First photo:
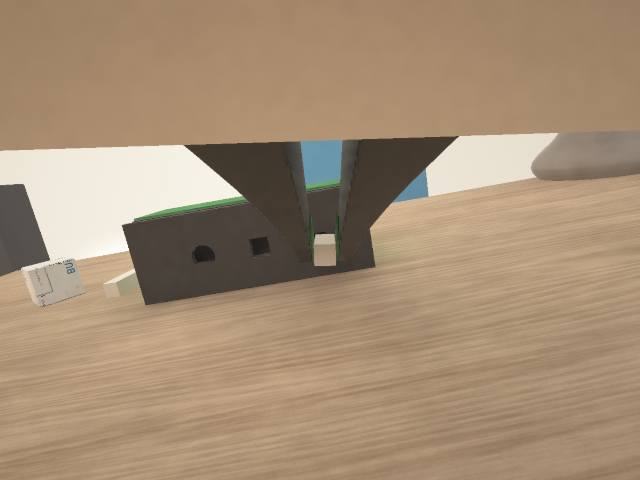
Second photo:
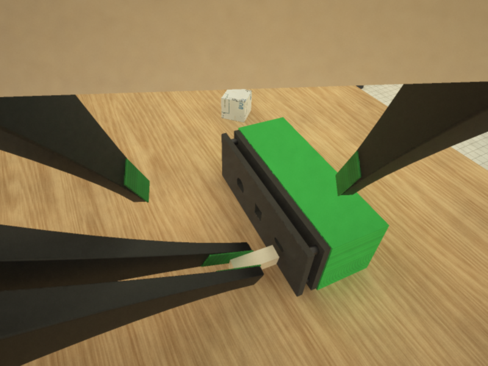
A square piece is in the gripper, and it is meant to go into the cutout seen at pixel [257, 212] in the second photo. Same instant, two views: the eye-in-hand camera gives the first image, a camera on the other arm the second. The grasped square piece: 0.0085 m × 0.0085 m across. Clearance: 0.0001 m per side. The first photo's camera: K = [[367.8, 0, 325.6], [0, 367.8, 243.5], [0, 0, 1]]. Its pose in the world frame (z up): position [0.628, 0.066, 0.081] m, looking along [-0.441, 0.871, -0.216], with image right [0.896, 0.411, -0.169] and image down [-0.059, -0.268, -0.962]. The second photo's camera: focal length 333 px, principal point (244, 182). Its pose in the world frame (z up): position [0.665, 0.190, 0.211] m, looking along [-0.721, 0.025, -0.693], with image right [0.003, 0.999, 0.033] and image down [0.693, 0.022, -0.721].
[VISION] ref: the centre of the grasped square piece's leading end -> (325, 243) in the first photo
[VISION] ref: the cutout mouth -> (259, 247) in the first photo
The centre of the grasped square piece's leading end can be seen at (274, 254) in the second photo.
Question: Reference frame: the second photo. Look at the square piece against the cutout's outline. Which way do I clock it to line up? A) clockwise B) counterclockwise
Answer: B
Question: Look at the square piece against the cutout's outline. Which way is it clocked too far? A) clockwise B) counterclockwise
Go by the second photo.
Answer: A
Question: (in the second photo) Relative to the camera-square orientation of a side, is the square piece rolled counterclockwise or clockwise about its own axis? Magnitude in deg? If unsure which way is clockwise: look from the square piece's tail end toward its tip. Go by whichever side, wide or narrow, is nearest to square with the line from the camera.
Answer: Can't tell exactly from this view: probably between 4° counterclockwise and 36° counterclockwise. A closer look or another angle would help.
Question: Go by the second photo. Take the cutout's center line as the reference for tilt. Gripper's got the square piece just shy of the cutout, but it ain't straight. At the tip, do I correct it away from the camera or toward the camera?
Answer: Toward
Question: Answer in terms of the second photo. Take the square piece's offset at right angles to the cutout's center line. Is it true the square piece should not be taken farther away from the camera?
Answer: No
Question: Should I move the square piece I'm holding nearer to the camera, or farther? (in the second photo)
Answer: I should move it farther.
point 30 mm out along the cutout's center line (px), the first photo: (246, 264)
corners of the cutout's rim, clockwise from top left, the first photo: (248, 239), (266, 236), (270, 254), (252, 257)
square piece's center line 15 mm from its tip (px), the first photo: (325, 249)
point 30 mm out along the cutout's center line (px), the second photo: (214, 227)
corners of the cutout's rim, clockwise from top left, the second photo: (255, 203), (261, 212), (260, 221), (254, 212)
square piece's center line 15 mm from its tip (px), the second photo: (251, 262)
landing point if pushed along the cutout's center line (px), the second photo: (281, 251)
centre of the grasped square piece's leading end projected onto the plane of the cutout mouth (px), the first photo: (325, 241)
